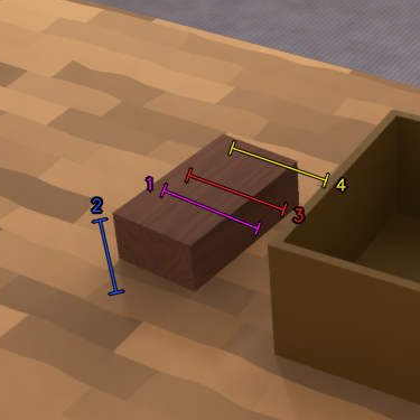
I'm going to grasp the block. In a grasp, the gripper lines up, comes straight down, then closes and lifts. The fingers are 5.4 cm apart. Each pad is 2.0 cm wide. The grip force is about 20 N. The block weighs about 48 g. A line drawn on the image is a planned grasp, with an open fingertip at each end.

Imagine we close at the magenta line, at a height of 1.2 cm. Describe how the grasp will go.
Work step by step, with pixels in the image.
Open fingertips: (163, 190) and (257, 228)
Way in: clear.
The fingers overlap it by 1.2 cm from their tips.
Width at the pads: 4.2 cm
Once gripped, the pads press on it head-on.
Weight: about 48 g
Center of mass: (209, 208), 0.0 cm horizontally from the middle of where it's gripped
The pads can hold that.
Answer: It's held firmly, and lifts cleanly.
